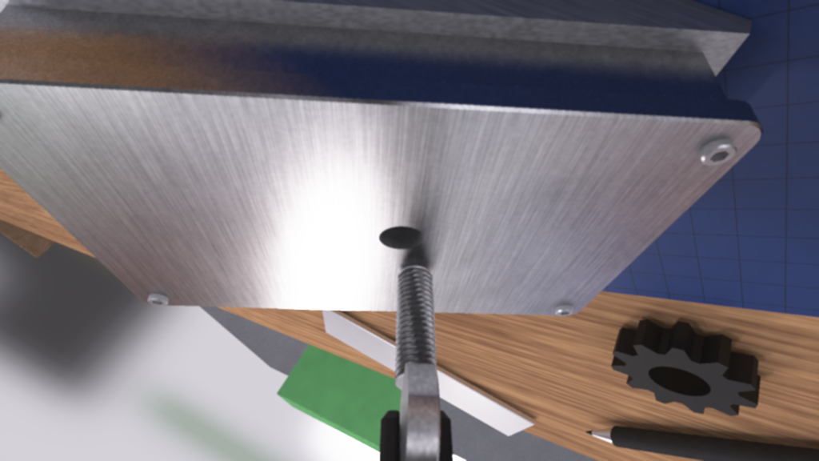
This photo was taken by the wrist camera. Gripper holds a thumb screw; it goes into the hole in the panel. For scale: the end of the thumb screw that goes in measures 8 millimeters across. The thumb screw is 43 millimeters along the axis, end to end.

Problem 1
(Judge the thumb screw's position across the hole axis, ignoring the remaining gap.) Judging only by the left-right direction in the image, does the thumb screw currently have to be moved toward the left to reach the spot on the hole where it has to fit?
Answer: Yes
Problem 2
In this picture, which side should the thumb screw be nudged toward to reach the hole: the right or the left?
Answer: It should be nudged toward the left.
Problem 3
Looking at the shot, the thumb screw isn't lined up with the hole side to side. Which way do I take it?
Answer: Left
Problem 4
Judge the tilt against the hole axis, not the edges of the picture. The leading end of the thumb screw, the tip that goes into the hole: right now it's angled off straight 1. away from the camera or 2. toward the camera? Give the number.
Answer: 1
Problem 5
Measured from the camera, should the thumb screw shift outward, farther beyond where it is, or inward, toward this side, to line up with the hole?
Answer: Inward
